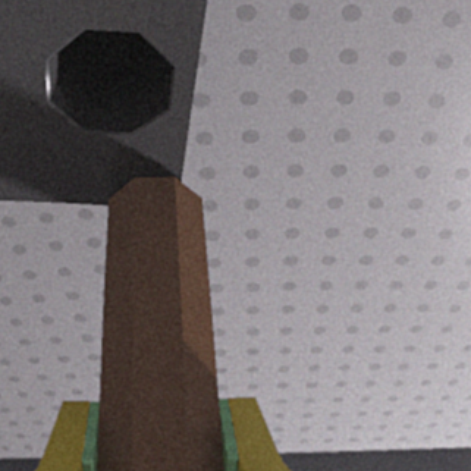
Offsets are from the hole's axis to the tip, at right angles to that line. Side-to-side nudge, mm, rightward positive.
-15.7 mm
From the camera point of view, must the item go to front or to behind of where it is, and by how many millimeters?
To front, 39.0 mm
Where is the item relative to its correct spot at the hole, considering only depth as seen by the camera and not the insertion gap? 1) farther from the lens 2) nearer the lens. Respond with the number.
1
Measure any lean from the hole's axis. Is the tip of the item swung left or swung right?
It's swung left.
